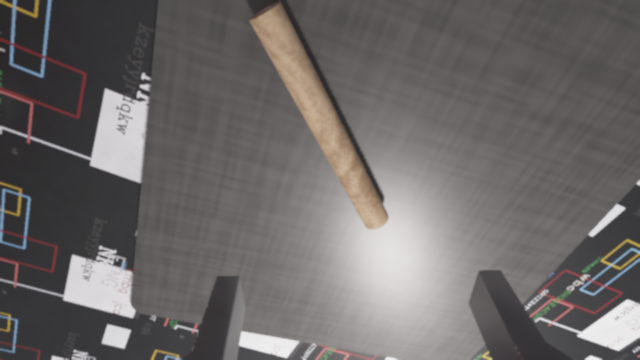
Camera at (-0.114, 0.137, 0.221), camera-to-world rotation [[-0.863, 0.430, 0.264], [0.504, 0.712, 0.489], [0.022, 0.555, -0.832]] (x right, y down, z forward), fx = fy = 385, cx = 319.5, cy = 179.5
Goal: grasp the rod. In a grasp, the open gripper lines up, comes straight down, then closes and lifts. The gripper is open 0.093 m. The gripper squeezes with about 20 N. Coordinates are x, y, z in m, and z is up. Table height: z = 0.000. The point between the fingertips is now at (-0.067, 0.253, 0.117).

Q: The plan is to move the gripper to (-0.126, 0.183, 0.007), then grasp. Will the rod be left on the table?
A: Yes

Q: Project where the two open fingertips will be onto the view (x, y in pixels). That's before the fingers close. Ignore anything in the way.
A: (285, 3) and (466, 0)

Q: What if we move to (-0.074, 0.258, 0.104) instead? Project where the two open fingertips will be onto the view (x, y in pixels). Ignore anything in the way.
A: (268, 269) and (482, 264)

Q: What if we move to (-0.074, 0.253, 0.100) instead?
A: (261, 255) and (474, 250)

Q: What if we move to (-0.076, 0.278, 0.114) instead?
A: (295, 314) and (508, 309)

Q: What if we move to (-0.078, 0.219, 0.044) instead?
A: (240, 133) and (423, 129)

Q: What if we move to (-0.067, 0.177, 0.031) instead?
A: (175, 65) and (364, 63)

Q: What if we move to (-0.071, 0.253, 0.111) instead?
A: (252, 278) and (477, 273)
